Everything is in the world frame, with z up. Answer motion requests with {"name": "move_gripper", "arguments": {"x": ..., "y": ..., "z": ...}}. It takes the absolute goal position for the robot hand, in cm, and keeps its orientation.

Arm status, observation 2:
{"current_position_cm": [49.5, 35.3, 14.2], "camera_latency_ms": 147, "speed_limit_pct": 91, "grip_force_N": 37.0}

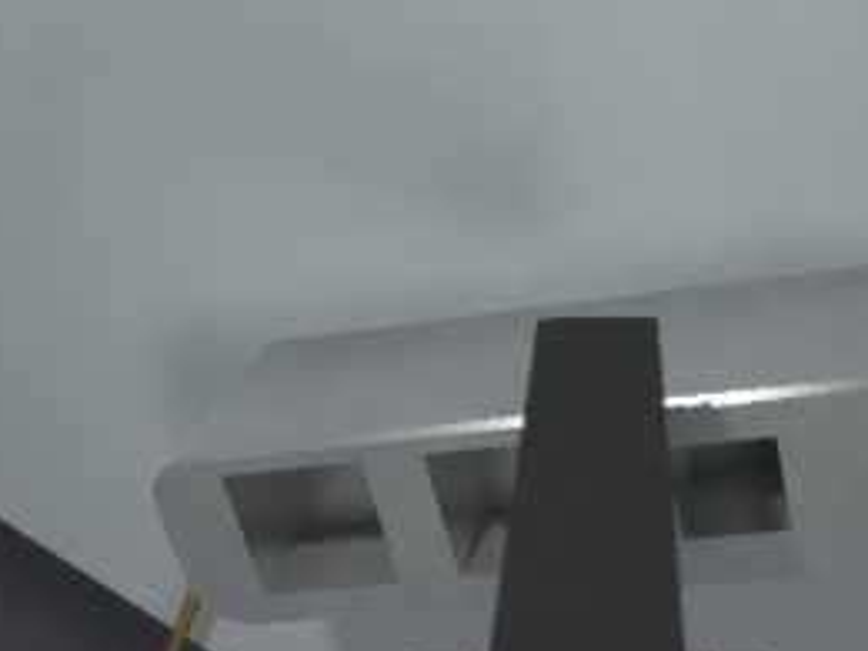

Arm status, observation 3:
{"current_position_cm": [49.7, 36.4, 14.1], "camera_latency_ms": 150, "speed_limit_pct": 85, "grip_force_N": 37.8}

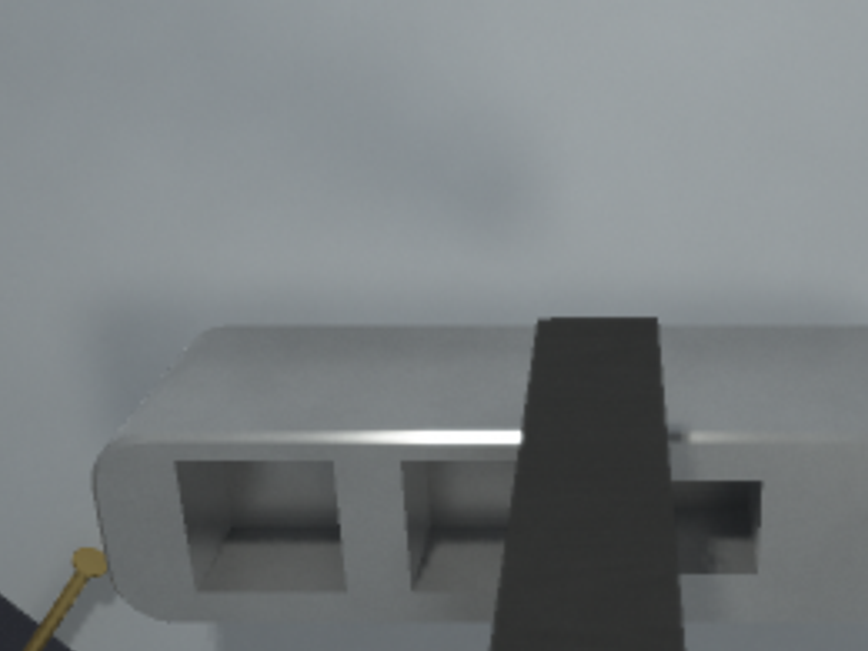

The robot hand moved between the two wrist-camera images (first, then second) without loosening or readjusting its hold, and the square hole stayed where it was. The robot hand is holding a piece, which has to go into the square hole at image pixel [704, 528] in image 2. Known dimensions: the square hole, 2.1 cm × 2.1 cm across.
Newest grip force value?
37.8 N
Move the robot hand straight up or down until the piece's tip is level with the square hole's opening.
{"name": "move_gripper", "arguments": {"x": 49.7, "y": 36.4, "z": 12.9}}
